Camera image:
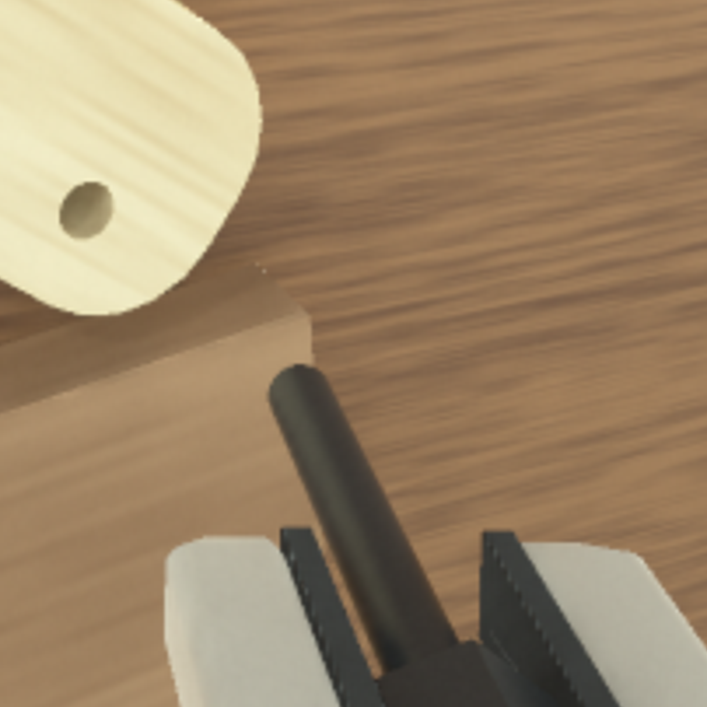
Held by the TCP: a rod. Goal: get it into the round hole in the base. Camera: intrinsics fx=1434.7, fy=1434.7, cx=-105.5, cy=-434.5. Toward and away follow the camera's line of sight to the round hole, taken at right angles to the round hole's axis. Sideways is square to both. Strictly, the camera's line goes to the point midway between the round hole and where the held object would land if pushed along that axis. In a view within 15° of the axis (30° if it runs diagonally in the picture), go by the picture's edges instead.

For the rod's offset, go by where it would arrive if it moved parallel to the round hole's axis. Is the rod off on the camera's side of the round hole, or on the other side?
the camera's side
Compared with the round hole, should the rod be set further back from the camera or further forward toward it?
Further back
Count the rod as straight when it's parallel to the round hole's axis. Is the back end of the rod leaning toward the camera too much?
Yes
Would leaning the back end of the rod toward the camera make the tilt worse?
Yes
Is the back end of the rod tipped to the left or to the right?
left
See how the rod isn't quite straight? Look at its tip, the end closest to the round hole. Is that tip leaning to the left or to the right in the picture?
Right
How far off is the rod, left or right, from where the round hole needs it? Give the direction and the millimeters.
2.9 mm right
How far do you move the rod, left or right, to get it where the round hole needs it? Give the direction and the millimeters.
2.9 mm left
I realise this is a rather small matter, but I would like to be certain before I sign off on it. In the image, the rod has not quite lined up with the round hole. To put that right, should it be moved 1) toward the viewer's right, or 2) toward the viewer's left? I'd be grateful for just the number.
2
